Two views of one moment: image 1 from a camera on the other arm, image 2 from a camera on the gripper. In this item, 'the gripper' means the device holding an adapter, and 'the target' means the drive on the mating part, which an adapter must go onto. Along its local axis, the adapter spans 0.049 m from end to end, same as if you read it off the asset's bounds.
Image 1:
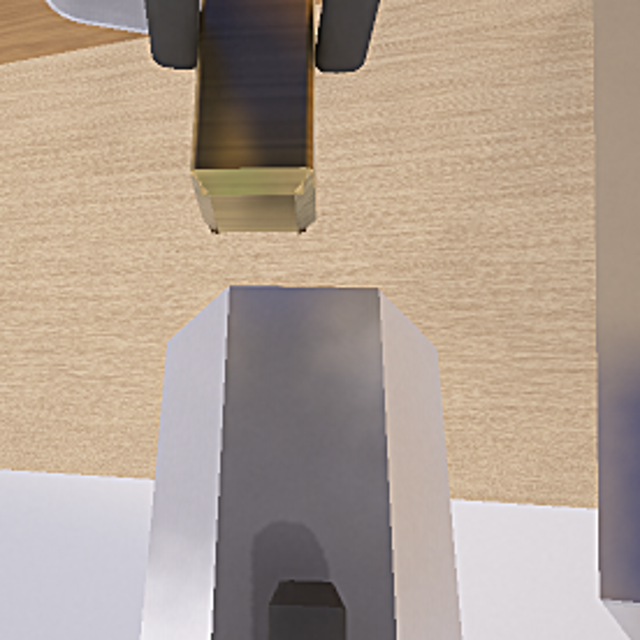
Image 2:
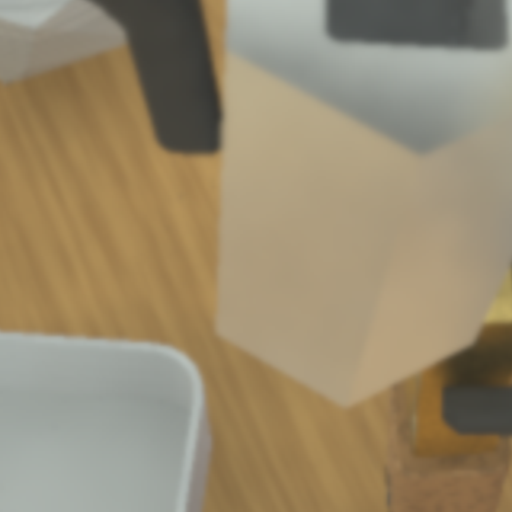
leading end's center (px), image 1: [300, 342]
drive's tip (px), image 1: [255, 214]
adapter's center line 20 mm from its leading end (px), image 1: [300, 519]
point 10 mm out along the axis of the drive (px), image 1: [252, 302]
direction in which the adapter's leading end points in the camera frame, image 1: [0.05, -0.82, 0.57]
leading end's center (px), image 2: [345, 272]
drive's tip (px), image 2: [472, 264]
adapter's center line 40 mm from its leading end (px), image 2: [397, 48]
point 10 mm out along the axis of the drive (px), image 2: [478, 223]
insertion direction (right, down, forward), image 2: [0.02, 0.40, 0.92]
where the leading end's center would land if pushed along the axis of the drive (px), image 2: [347, 308]
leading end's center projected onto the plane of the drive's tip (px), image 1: [301, 268]

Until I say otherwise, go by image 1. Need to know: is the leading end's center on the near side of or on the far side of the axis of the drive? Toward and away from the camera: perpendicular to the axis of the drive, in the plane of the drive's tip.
far side

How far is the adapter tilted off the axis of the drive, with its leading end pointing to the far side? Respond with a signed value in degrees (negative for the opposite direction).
7

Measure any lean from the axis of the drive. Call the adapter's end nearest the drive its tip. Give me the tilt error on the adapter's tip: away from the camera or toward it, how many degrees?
Away from the camera, 7°

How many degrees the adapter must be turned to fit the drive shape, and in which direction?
3° counterclockwise

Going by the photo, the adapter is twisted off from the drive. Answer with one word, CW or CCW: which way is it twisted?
CW

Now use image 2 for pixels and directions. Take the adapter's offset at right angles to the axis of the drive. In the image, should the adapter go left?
No

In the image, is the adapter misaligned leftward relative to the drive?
Yes
